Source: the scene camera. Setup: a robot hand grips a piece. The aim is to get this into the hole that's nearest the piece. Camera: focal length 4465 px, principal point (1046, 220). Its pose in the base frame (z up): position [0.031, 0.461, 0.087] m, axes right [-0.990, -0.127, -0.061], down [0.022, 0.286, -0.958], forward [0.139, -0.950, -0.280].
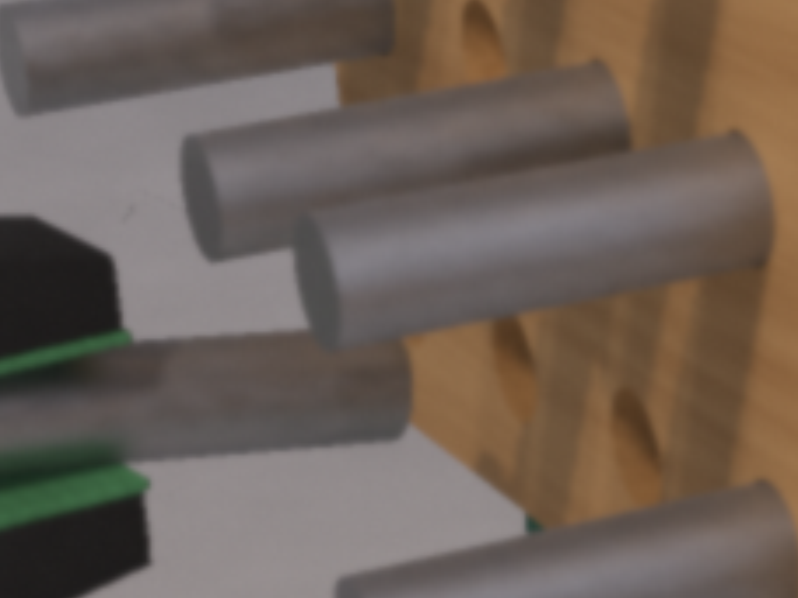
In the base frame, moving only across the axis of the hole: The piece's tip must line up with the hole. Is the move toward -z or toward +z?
-z
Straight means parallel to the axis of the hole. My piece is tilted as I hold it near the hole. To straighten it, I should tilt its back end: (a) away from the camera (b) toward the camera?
a
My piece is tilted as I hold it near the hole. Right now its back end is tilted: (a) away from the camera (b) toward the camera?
b
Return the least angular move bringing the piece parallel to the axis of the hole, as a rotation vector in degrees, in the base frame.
[-5, 7, -6]
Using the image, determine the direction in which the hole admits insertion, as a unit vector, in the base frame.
[-0.82, -0.57, 0.00]
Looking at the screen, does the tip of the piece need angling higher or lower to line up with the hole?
Higher
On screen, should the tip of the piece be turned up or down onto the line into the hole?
up
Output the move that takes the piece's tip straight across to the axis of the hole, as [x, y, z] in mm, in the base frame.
[1.3, -1.9, -1.6]
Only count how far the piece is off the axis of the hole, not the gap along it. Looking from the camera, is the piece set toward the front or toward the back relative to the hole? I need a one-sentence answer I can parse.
It is set toward the front.
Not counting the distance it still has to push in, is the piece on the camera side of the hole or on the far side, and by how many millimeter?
On the camera side, 2.7 mm.
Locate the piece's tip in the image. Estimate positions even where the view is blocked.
(388, 382)
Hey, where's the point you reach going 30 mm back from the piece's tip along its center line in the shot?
(57, 407)
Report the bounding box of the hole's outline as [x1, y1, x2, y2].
[492, 306, 536, 423]
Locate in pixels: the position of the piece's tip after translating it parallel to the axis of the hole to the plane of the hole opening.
(522, 354)
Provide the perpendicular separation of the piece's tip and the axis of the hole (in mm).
2.8 mm
